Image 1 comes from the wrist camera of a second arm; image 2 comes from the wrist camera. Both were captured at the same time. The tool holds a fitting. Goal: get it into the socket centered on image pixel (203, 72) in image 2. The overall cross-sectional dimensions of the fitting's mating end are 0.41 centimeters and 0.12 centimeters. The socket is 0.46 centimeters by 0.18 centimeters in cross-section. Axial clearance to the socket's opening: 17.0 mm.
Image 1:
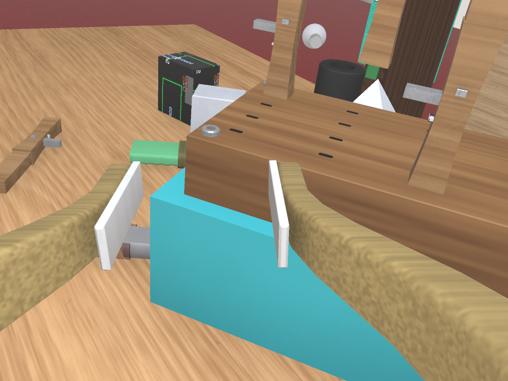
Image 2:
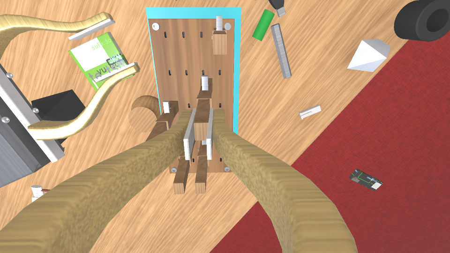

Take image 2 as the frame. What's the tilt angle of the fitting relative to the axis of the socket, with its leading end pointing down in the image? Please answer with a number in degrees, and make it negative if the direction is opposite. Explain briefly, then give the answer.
Leading end at (206, 82)
50 mm back along its center line: (204, 106)
If it were straight, that would be at (202, 104)
The difference has a component of 1.8 px down in the image
At about 1.58 px/mm, that's 1.8 / 1.58 = 1.1 mm
Its back end leans asin(1.1 / 50) = 1° that way, so its leading end points up in the image
Answer: -1
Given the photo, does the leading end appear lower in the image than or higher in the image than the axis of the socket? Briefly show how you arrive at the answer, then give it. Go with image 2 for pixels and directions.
Leading end at (206, 82), socket at (203, 72)
Gap along the axis ≈ 17.0 mm
Pushed straight in, it lands at (207, 77)
Its miss has a component of 5.0 px down in the image
Scale that way ≈ 1.16 px/mm
Offset = 5.0 / 1.16 = 4.3 mm
Answer: Lower
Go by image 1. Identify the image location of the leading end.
(370, 78)
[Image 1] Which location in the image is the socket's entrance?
(344, 124)
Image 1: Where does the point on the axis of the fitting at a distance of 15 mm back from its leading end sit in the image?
(383, 33)
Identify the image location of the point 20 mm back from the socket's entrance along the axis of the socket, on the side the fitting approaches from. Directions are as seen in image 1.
(358, 69)
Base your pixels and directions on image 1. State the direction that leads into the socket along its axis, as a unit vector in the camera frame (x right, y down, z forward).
[-0.11, 0.84, 0.53]
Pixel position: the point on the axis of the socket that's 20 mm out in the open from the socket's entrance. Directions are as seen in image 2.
(201, 78)
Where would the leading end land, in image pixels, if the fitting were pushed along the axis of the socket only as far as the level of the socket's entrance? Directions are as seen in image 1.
(358, 124)
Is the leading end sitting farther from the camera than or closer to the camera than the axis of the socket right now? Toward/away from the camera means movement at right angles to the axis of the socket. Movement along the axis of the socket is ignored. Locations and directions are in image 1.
Farther
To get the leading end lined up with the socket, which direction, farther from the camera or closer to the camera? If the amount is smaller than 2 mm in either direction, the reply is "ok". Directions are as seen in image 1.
Closer
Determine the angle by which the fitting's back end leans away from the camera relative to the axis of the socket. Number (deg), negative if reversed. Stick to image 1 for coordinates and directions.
1
